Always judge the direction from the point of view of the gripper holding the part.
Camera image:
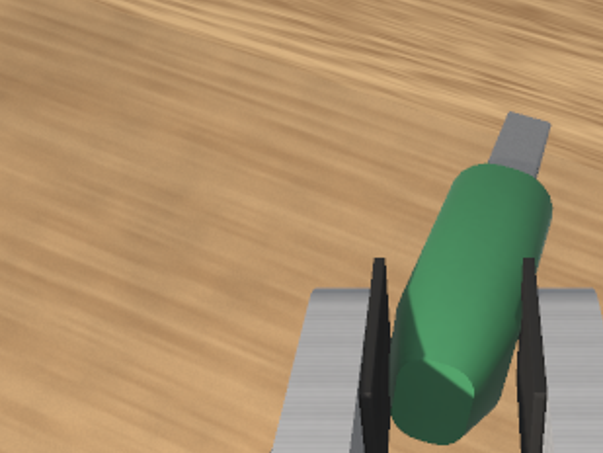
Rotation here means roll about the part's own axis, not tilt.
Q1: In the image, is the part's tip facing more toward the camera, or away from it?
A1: Away
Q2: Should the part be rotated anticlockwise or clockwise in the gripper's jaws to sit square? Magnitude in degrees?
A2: 10° anticlockwise
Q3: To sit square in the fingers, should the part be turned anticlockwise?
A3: Yes
